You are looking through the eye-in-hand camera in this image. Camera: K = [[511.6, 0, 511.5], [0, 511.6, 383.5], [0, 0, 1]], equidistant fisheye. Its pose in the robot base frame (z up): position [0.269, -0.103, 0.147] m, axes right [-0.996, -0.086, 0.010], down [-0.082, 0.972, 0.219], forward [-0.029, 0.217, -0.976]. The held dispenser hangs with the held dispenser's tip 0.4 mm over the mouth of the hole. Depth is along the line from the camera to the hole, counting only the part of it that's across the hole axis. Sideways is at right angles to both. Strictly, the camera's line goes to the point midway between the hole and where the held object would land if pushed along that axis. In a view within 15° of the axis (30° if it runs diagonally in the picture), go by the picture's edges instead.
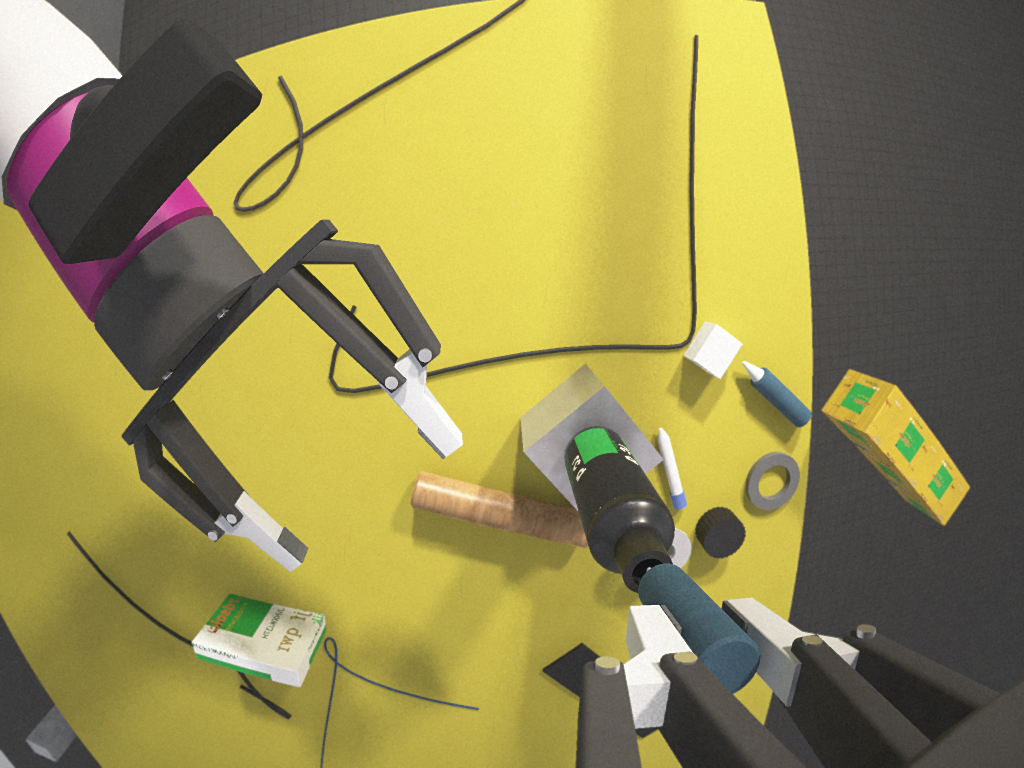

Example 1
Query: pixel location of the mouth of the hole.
x=648, y=572
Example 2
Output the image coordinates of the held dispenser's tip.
x=649, y=570
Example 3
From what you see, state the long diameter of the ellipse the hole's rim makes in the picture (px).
34
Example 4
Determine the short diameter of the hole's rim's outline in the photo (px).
26
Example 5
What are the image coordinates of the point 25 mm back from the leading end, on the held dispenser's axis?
x=670, y=597
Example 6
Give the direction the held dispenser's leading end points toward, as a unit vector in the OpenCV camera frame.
[0.00, 0.03, 1.00]
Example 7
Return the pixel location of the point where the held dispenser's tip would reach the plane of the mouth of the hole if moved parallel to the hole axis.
x=649, y=569
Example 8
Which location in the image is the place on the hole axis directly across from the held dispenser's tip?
x=648, y=573
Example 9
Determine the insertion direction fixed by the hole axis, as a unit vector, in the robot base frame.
[0.00, 0.00, -1.00]
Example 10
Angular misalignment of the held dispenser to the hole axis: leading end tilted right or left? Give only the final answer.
Left
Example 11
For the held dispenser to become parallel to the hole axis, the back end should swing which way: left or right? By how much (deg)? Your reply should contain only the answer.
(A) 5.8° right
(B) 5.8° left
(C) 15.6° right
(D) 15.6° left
B
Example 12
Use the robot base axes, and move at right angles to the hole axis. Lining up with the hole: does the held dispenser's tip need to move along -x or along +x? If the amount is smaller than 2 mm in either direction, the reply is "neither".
neither
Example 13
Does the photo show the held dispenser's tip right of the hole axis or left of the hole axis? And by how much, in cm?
0.05 cm right
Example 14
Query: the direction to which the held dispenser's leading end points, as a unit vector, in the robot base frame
[-0.03, 0.24, -0.97]
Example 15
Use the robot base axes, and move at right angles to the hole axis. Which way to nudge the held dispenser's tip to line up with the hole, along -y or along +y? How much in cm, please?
0.12 cm +y
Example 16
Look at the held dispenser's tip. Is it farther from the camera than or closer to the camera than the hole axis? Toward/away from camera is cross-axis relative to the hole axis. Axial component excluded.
Closer
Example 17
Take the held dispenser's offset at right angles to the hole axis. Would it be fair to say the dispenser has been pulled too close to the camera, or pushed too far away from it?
pulled
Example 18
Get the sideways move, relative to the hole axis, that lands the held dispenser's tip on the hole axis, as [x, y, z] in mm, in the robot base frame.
[-0.1, 1.2, 0.0]
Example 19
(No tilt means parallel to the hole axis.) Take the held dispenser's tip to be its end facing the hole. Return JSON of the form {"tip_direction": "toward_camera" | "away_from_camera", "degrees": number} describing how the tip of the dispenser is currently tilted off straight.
{"tip_direction": "away_from_camera", "degrees": 13.0}
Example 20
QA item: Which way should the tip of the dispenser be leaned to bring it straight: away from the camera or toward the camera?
The tip should be leaned 13.0° toward the camera.
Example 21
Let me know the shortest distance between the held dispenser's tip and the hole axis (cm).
0.12
